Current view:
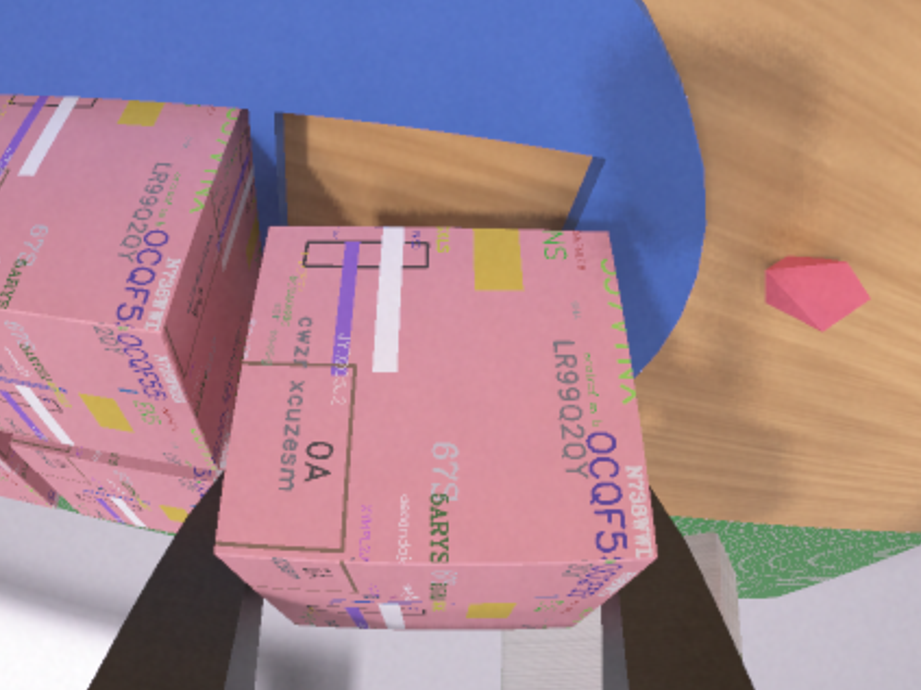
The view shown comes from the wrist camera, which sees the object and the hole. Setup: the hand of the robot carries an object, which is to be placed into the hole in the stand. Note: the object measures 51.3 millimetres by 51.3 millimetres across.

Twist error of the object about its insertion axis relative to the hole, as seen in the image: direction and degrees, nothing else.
counterclockwise 7°
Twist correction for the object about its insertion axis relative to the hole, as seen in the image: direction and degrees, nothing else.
clockwise 7°
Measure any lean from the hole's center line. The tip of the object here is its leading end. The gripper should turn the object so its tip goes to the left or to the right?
So the tip goes to the right.
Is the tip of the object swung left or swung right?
It's swung left.
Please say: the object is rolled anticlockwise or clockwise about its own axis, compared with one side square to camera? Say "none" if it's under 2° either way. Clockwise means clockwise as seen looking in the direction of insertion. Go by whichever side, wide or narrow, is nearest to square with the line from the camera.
none
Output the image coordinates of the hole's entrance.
(422, 239)
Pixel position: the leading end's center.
(437, 322)
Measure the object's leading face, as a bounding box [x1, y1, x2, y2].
[269, 225, 607, 391]
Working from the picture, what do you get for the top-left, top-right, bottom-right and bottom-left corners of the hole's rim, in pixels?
(273, 111), (606, 158), (528, 332), (286, 302)
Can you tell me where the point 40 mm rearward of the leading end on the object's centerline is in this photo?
(435, 542)
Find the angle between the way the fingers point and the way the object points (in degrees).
6°
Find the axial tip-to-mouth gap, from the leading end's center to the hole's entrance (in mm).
17.8 mm
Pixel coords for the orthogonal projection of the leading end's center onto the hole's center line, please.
(414, 316)
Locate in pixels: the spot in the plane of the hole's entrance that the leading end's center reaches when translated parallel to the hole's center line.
(442, 245)
